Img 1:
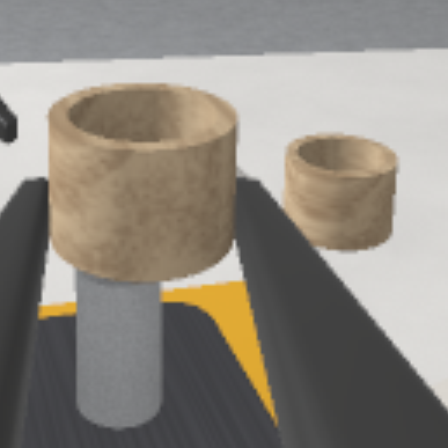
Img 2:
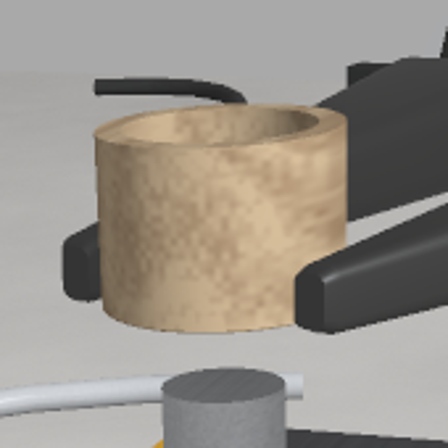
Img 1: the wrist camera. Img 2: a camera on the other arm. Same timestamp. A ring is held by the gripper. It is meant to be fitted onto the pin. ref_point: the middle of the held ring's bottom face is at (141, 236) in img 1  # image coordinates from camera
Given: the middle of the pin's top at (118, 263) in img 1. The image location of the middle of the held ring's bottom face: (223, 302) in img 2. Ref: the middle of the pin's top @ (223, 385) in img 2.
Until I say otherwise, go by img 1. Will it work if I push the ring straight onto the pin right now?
Not yet. Move the ring 3.9 mm to the left and 6.1 mm further from the camera. Then push it straight on.
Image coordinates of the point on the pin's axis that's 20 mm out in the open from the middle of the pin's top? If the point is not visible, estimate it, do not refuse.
(118, 158)
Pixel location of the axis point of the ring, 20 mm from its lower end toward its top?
(142, 124)
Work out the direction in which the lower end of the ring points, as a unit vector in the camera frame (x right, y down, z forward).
[0.00, 0.96, 0.26]
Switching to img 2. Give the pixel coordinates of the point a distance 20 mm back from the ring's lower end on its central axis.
(219, 141)
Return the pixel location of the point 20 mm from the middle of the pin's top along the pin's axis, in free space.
(219, 224)
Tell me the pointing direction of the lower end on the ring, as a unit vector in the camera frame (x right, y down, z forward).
[0.06, 0.91, 0.41]
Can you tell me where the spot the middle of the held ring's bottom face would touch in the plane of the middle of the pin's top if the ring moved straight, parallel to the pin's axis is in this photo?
(225, 368)
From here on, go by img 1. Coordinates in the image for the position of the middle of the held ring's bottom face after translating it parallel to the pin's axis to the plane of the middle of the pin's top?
(141, 282)
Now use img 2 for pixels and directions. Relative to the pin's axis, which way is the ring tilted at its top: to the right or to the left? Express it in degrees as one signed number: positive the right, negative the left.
0
